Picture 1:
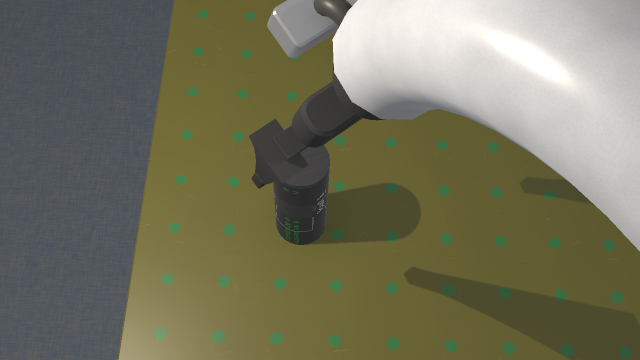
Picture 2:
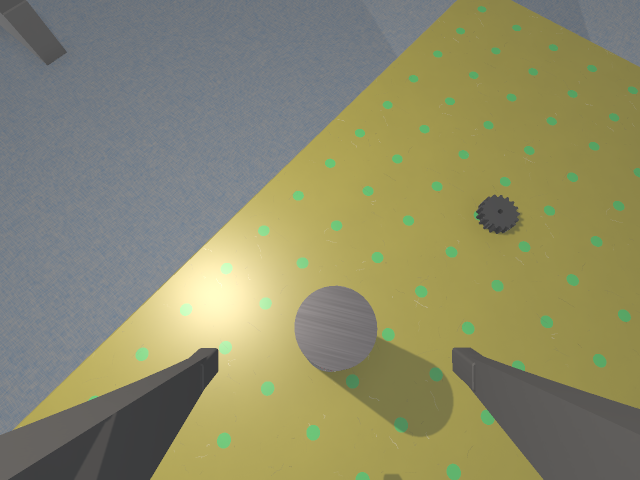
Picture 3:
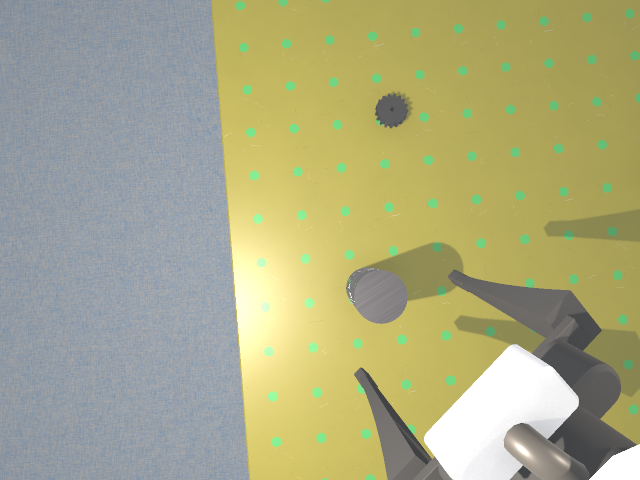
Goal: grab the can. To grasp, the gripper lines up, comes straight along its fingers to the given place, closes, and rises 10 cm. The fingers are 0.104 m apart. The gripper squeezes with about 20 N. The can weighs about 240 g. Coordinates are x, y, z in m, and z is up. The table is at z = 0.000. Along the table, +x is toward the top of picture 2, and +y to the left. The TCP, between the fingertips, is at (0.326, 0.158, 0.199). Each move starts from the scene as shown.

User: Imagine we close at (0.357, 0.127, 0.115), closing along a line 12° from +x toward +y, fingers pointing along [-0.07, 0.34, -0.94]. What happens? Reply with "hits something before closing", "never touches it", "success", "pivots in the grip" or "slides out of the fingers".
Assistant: slides out of the fingers

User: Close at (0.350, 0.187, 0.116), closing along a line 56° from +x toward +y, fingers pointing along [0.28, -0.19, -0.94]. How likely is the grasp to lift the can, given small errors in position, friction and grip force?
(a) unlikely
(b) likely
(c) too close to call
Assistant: a

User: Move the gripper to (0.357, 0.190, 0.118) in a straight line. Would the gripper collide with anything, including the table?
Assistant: Yes.

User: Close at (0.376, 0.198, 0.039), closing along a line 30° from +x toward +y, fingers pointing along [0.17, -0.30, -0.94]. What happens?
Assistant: A finger hits the can on the way in.

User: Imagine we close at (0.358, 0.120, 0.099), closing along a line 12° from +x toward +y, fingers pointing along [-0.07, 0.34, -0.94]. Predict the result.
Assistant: The fingers miss it, and close on air.

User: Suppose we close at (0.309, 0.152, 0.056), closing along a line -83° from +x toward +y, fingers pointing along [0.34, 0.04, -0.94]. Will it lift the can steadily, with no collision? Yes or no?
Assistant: No

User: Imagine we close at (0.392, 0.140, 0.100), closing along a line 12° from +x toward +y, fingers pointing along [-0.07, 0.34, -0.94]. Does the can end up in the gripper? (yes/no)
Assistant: no

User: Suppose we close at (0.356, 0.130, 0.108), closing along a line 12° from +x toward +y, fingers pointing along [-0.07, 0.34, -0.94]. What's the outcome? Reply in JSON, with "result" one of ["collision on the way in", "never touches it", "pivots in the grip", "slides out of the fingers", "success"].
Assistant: {"result": "slides out of the fingers"}

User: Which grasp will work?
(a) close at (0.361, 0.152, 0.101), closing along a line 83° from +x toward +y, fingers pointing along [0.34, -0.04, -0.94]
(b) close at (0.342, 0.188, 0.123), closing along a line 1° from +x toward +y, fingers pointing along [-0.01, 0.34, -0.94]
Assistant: (a)

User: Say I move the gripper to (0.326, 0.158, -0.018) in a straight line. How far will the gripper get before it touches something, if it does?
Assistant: About 0.197 m

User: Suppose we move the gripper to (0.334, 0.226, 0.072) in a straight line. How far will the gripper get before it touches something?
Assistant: About 0.073 m
